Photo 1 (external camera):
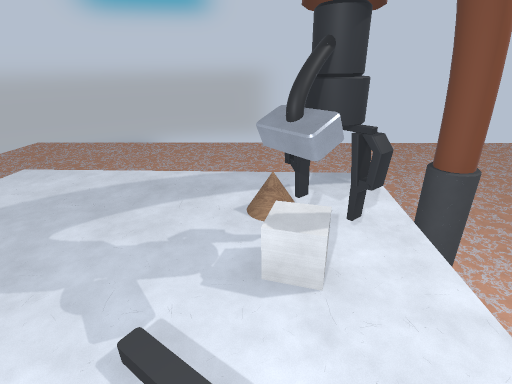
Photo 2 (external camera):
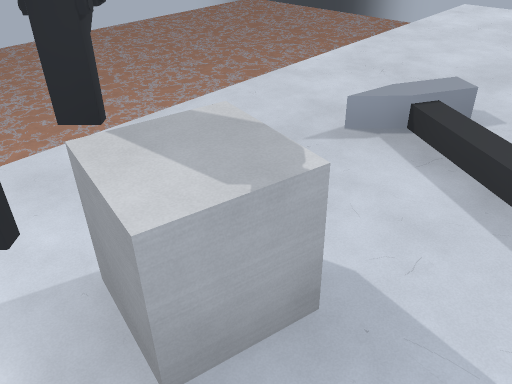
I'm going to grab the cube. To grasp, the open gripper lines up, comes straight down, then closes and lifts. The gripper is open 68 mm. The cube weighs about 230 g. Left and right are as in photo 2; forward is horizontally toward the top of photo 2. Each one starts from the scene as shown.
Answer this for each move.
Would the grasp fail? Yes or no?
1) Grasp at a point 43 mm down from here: Yes
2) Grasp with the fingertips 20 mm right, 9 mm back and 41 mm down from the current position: Yes
